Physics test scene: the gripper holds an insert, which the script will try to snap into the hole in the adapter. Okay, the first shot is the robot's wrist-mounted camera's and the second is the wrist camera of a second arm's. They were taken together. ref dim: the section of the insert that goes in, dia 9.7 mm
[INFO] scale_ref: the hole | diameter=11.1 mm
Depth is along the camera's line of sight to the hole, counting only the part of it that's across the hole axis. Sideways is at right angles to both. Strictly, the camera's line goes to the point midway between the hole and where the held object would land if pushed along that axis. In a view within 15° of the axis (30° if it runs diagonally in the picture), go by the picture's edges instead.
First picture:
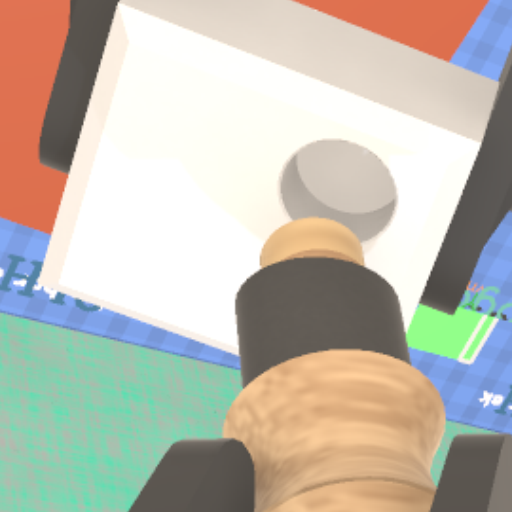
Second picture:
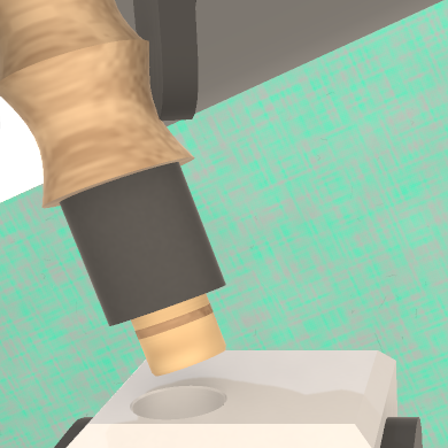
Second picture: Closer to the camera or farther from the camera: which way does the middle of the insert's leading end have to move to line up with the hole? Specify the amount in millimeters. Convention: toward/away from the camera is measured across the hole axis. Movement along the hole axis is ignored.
closer, 5.1 mm
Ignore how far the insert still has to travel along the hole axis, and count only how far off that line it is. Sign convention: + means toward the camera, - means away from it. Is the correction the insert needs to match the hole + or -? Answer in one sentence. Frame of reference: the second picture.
The correction is +.
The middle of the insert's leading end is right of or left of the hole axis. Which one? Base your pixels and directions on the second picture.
right
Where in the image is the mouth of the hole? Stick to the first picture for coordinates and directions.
(337, 194)
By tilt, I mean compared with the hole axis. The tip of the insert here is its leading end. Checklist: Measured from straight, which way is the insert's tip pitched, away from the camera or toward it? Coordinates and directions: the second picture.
The tip is pitched 14° toward the camera.
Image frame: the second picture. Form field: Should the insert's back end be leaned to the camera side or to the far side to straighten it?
The back end should be leaned 14° to the camera side.
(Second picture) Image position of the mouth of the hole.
(179, 402)
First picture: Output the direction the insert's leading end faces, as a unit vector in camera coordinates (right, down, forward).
[-0.25, -0.67, 0.70]
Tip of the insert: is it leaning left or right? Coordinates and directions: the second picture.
Right.
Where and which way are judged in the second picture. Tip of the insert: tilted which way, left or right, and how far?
16° to the right
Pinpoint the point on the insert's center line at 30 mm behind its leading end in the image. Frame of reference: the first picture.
(342, 481)
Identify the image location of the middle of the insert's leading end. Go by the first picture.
(311, 254)
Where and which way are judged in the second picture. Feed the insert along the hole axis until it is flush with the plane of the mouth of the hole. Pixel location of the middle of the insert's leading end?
(192, 386)
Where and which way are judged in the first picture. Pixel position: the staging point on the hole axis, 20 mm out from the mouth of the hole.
(295, 288)
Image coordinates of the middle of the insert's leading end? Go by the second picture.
(190, 362)
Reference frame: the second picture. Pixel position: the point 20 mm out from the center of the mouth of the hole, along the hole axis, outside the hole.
(164, 242)
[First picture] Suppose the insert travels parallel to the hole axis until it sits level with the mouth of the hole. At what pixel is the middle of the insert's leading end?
(317, 240)
